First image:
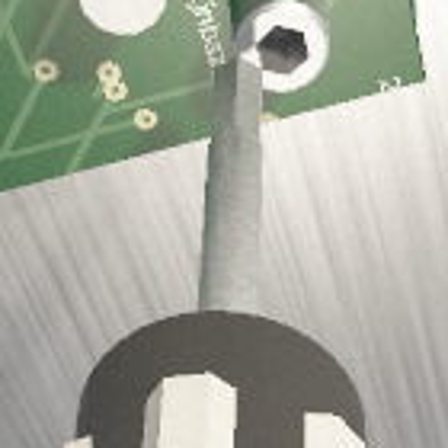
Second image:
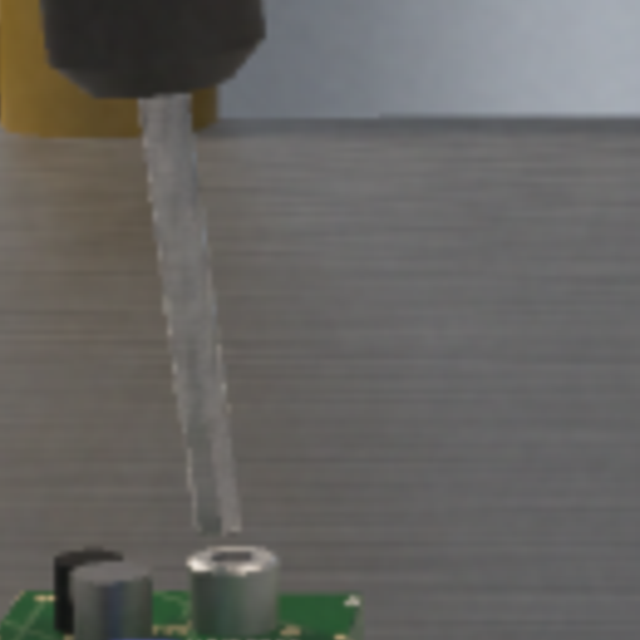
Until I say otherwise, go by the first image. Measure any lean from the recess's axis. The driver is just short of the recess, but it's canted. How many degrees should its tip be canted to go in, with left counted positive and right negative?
+4.3°
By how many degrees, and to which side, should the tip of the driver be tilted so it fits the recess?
4.3° to the left
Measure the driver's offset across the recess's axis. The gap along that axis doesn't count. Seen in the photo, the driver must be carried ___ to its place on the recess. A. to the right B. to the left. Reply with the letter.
A
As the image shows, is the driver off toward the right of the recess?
No
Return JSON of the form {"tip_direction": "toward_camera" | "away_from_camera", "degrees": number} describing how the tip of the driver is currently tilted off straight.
{"tip_direction": "away_from_camera", "degrees": 4.7}
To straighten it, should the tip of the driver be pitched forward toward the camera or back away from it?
The tip should be pitched forward toward the camera.
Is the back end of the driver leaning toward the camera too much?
Yes
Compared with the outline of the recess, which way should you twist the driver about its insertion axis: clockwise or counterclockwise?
Twist it counterclockwise.
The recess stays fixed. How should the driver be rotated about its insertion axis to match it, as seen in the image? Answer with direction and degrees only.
counterclockwise 13.2 degrees
